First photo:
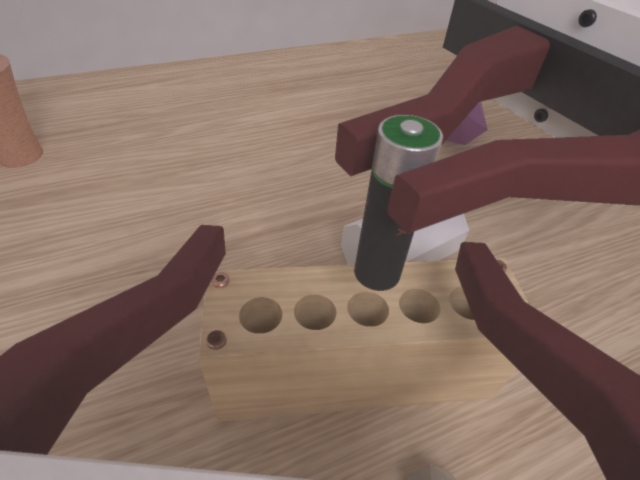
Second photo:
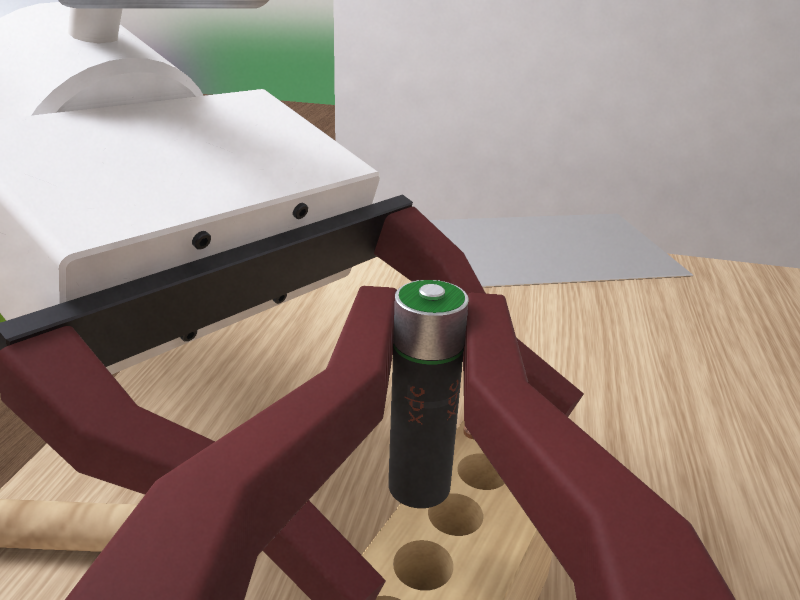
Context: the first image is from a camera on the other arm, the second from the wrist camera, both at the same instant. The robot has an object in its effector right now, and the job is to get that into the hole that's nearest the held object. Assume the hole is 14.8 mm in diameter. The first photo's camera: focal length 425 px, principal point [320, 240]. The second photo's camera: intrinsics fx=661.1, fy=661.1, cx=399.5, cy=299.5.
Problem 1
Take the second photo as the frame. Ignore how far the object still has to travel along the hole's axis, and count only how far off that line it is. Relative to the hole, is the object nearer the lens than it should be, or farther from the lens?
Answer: Farther
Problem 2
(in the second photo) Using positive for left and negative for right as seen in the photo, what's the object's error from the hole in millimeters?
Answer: +2.2 mm
